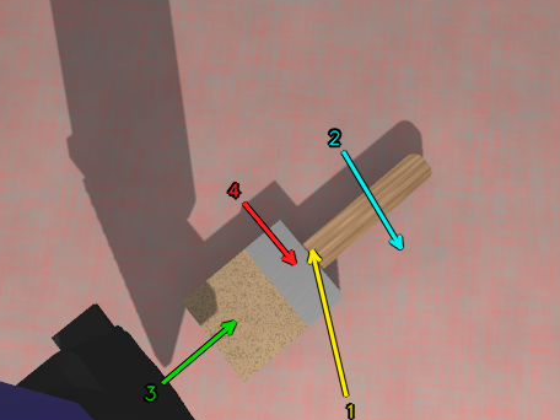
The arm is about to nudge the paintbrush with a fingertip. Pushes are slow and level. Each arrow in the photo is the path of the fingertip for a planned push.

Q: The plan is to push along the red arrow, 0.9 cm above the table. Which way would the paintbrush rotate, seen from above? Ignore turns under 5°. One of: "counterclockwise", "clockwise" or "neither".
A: neither
